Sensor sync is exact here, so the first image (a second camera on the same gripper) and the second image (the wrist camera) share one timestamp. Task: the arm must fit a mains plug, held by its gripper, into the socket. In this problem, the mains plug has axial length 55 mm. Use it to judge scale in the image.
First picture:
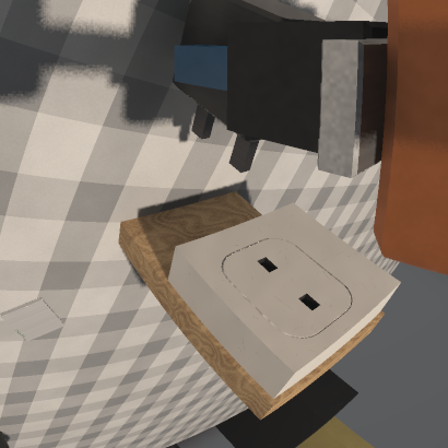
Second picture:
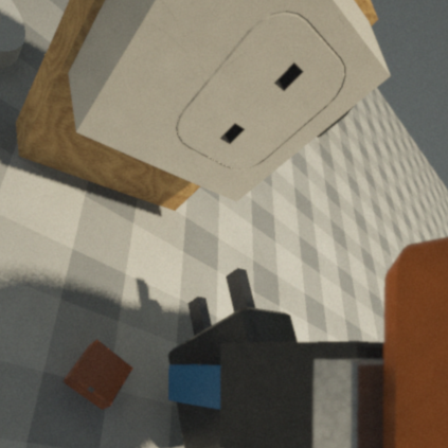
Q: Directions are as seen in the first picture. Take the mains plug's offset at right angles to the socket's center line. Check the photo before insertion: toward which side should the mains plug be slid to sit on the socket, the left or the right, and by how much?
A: The right, 39 mm
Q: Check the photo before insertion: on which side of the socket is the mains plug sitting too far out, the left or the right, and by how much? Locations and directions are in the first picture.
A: The left, 39 mm
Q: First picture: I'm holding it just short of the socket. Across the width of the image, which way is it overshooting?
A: To the left.
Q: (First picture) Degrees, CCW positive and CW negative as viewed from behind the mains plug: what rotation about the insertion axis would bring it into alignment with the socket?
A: -2°
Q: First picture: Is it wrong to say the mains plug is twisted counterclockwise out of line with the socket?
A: No
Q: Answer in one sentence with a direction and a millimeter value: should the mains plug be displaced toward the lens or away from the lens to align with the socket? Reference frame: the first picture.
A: It should be displaced 16 mm toward the lens.
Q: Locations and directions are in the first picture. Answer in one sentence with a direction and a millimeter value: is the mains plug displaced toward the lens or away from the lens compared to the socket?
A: It is displaced 16 mm away from the lens.
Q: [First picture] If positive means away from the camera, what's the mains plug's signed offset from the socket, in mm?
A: +16 mm
